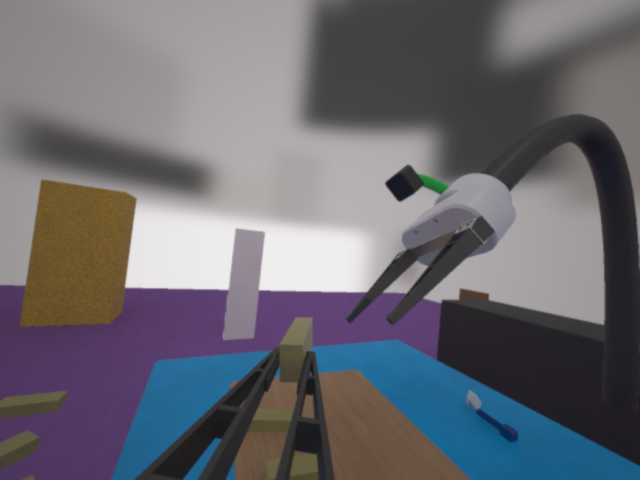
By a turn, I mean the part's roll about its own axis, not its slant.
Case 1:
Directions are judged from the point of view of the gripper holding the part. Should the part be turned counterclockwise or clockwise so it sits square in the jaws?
clockwise
